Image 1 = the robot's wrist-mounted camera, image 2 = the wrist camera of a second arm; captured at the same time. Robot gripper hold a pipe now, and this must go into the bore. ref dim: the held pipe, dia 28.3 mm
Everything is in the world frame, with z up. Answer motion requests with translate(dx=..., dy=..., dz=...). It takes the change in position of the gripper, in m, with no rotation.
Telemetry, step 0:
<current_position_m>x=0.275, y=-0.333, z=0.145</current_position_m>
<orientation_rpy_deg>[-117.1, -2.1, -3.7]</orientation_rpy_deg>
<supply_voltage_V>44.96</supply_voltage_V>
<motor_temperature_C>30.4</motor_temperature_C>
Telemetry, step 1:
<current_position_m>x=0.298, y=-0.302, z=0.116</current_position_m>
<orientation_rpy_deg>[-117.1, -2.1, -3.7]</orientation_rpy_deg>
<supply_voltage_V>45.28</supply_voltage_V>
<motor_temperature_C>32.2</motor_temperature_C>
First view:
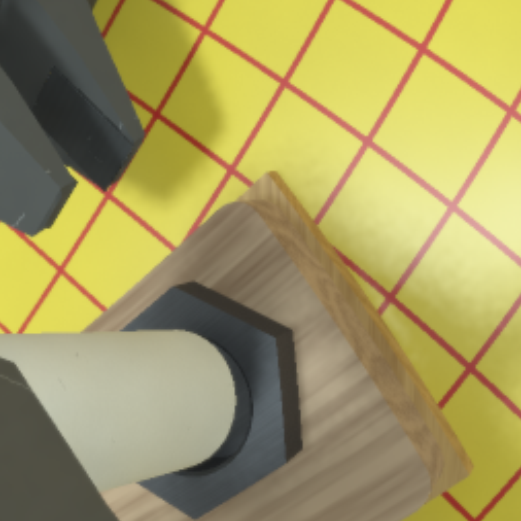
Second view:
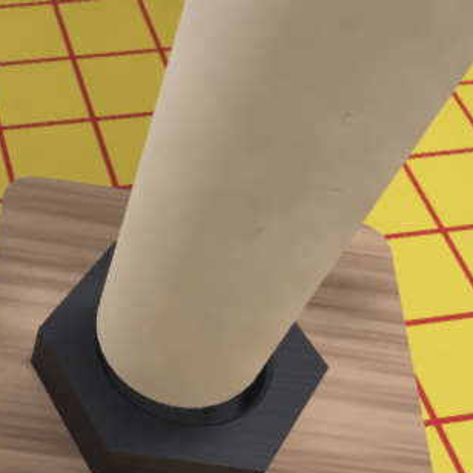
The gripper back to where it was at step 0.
translate(dx=-0.023, dy=-0.031, dz=0.029)
